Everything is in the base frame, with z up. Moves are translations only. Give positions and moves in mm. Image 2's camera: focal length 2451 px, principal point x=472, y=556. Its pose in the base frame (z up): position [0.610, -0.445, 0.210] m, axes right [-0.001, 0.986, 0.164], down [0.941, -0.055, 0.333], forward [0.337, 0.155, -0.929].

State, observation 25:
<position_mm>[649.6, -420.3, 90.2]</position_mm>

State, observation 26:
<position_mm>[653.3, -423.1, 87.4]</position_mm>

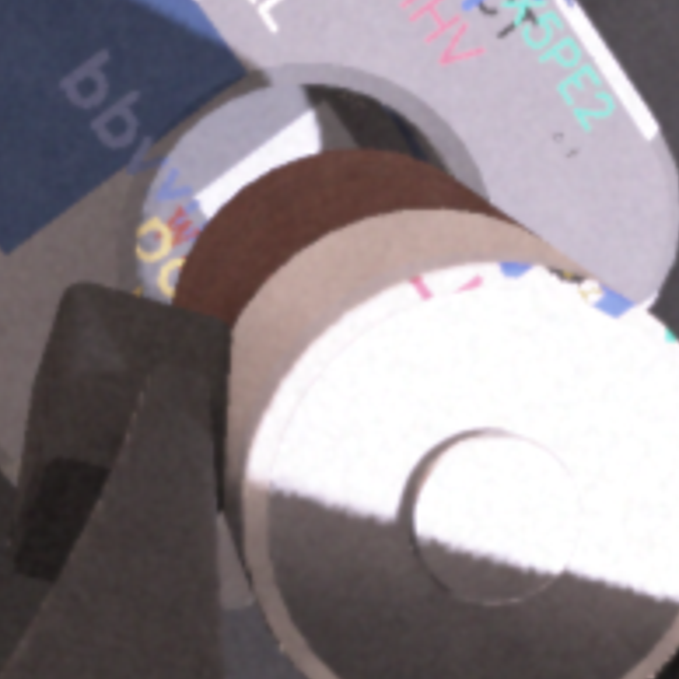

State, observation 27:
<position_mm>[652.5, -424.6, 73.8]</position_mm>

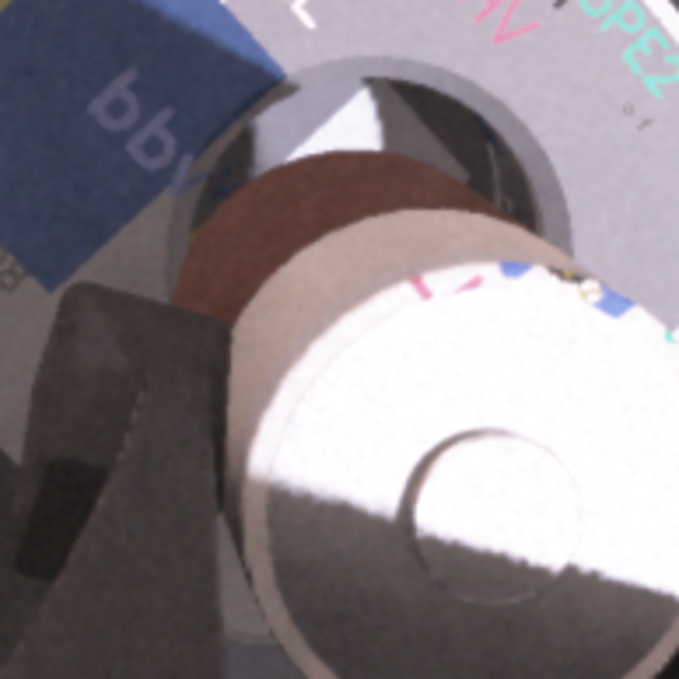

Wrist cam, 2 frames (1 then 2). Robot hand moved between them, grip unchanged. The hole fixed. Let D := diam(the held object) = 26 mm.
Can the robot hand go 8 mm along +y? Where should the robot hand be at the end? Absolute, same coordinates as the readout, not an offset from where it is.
[652.5, -416.6, 73.8]
